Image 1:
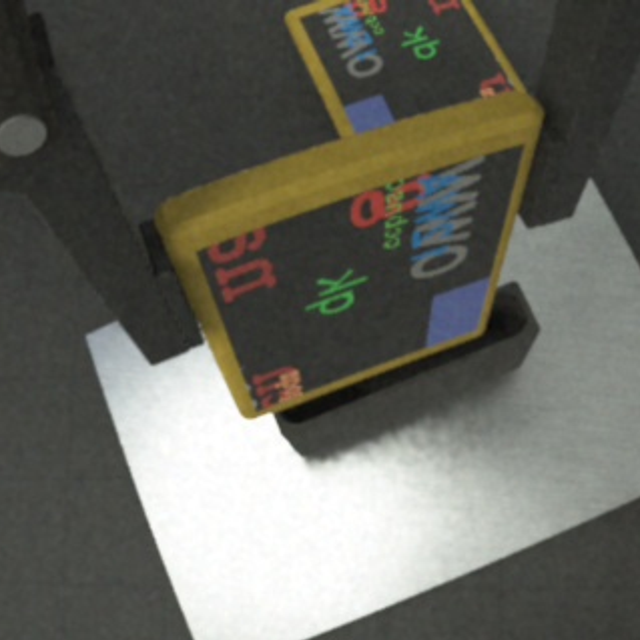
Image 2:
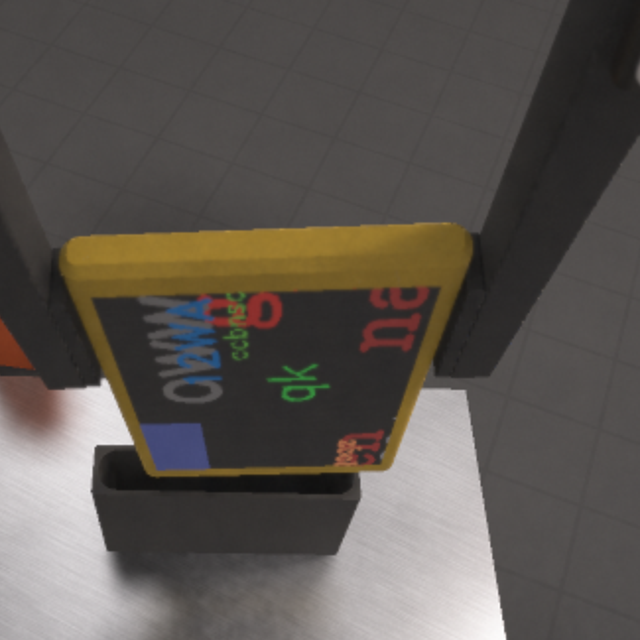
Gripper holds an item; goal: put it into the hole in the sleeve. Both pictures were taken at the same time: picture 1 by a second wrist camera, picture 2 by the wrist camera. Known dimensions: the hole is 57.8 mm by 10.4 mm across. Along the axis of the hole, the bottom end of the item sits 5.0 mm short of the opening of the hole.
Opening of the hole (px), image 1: (401, 356)
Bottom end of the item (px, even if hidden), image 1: (362, 364)
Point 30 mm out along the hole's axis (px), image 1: (400, 310)
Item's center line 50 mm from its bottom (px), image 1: (358, 227)
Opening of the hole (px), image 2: (227, 472)
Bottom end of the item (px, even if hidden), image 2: (268, 462)
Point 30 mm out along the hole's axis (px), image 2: (234, 389)
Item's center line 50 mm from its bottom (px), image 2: (265, 328)
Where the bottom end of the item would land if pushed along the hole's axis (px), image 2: (266, 473)
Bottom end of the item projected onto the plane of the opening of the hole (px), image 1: (363, 370)
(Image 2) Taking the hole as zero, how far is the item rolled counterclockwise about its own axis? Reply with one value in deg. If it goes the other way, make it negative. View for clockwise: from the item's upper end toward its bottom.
0
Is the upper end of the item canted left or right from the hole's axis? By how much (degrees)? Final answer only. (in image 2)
Left, 5°
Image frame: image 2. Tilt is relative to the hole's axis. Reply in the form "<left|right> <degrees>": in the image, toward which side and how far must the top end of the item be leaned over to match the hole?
right 5
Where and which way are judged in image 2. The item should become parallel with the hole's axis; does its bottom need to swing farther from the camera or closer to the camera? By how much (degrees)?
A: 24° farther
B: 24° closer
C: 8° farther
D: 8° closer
D
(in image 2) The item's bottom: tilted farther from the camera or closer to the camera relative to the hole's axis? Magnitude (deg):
Farther, 8°
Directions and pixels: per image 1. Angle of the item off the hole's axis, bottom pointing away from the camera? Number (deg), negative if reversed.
-9
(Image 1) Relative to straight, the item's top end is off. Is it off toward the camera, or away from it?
away
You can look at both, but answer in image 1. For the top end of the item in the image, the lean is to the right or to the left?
right
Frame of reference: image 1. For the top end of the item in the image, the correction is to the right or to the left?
left
